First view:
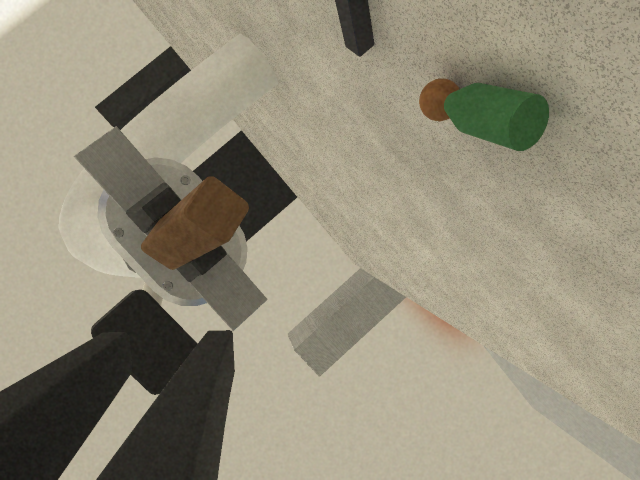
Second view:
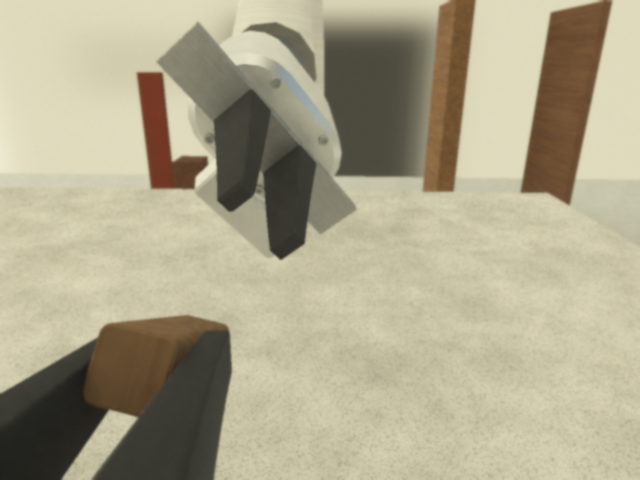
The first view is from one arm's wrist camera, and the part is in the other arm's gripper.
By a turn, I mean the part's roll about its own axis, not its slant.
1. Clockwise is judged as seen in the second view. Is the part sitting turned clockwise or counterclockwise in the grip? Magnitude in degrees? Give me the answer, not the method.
Clockwise, 14.3 deg
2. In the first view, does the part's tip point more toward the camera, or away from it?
Toward
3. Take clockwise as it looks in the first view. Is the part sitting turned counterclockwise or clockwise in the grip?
Counterclockwise
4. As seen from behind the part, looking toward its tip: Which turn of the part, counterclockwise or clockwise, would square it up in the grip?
Counterclockwise
